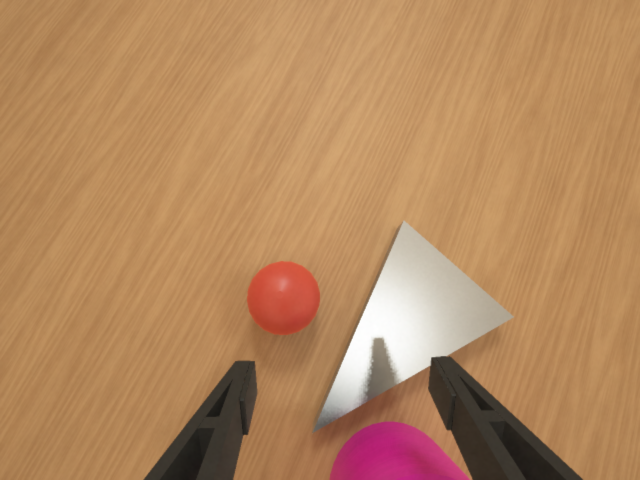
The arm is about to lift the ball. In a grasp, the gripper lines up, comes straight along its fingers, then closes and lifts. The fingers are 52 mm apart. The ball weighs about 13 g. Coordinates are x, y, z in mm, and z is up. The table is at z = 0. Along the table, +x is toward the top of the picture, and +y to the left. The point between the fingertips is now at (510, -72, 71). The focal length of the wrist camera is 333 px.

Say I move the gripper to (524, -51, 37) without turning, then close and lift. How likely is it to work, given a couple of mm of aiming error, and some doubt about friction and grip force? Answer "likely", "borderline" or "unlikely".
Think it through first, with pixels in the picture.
Open fingertips: (223, 325) and (350, 322)
Their height above the table: 37 mm
Way in: clear.
Between the pads: nothing. They close 6 mm short of it.
Answer: unlikely

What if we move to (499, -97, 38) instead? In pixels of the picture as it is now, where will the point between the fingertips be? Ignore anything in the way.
(402, 390)

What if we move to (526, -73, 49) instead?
(341, 319)
